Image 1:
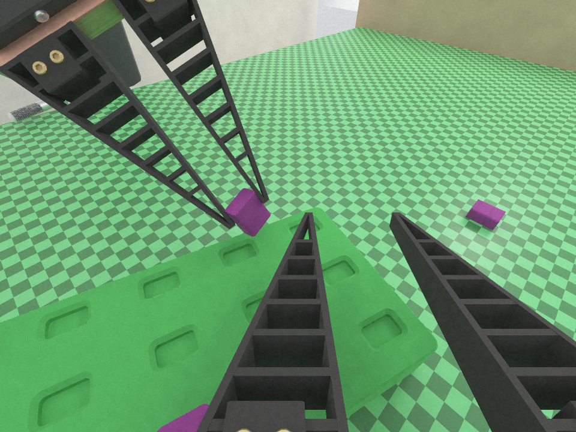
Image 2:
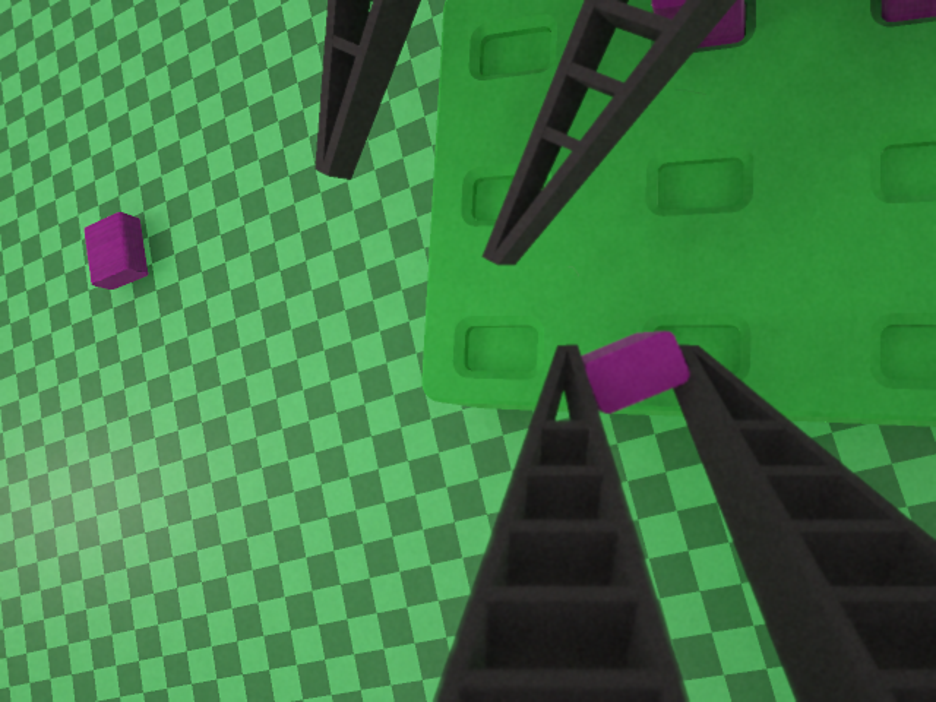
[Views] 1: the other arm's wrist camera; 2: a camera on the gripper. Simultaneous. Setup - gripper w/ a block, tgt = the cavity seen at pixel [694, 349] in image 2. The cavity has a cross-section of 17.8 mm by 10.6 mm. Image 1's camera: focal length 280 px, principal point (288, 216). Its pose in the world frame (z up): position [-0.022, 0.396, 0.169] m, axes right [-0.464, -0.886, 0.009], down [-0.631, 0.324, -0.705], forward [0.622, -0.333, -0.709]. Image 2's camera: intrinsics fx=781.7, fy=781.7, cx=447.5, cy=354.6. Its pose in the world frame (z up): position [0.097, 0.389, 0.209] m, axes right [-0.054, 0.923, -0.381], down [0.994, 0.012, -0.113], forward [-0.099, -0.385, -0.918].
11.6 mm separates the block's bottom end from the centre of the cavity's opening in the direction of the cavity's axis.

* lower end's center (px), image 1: (257, 223)
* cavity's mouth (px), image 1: (239, 252)
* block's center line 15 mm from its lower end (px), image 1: (244, 207)
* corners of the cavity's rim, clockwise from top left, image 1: (221, 251), (250, 240), (257, 253), (227, 265)
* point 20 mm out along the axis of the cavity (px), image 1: (234, 228)
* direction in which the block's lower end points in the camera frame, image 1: [0.38, 0.59, 0.71]
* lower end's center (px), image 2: (612, 369)
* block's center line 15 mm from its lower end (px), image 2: (630, 371)
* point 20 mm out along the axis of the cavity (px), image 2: (684, 336)
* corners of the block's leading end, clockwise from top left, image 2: (564, 362), (642, 330), (661, 375), (582, 408)
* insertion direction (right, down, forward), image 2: [0.38, 0.11, 0.92]
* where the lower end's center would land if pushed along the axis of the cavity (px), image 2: (623, 374)
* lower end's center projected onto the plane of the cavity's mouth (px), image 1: (258, 236)
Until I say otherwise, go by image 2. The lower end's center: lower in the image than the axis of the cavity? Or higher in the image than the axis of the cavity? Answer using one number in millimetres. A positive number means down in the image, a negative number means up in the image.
4.7
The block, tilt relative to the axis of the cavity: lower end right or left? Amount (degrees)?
22.2 degrees left
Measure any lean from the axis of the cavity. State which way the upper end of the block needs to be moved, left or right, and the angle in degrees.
Left, 22.2 degrees
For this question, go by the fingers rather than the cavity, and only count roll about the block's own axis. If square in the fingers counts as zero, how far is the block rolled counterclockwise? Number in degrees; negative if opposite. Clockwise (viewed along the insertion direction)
22.6
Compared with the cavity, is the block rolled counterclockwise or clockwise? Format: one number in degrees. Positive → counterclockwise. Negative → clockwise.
24.5
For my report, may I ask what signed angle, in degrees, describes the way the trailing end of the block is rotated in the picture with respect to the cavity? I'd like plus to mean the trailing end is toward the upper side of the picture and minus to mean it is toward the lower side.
-7.7°
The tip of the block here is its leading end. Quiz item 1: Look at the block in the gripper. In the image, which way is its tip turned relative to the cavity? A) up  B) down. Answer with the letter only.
A
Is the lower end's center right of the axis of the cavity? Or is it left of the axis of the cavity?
left
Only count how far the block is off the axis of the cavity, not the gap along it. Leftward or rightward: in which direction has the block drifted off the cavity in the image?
Leftward
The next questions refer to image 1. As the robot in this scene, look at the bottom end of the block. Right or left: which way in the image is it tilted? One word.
right
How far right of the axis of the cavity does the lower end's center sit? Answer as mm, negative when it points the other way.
12.5
